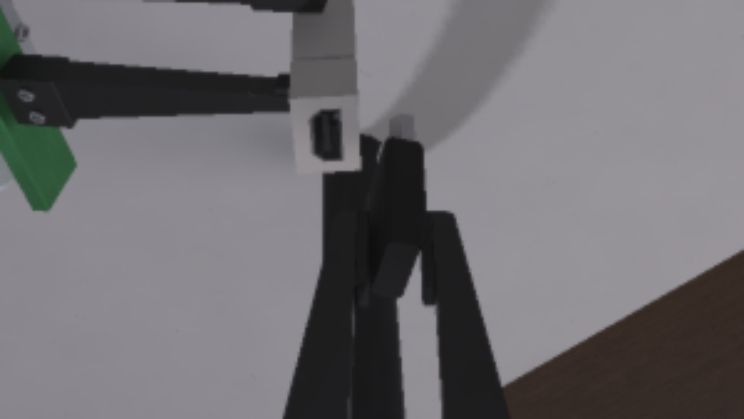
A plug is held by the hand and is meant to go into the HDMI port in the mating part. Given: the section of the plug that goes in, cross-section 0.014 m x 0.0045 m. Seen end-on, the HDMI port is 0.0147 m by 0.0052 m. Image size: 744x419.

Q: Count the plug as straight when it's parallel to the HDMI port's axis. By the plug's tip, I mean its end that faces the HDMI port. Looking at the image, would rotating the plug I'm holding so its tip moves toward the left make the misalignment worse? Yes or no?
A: No
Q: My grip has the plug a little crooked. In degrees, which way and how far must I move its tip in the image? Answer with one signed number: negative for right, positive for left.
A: 3°
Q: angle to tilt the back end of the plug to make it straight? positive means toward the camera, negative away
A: -10°
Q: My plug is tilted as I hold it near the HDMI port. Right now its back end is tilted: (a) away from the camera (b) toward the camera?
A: b
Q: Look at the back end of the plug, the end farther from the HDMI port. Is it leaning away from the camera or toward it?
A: Toward it
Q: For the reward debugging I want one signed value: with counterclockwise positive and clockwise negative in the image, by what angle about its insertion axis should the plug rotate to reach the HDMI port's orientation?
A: 15°
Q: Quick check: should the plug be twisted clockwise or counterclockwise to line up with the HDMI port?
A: counterclockwise
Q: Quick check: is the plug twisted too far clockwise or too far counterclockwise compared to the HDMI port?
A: clockwise
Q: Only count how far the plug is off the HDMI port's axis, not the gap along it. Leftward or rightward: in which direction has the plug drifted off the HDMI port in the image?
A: Rightward
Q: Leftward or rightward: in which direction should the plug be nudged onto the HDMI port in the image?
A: Leftward
